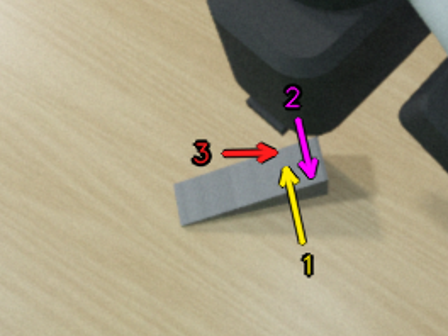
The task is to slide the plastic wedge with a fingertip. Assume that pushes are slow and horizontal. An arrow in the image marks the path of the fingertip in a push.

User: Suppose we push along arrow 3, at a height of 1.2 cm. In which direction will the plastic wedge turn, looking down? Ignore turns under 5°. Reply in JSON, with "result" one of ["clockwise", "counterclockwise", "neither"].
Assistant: {"result": "neither"}
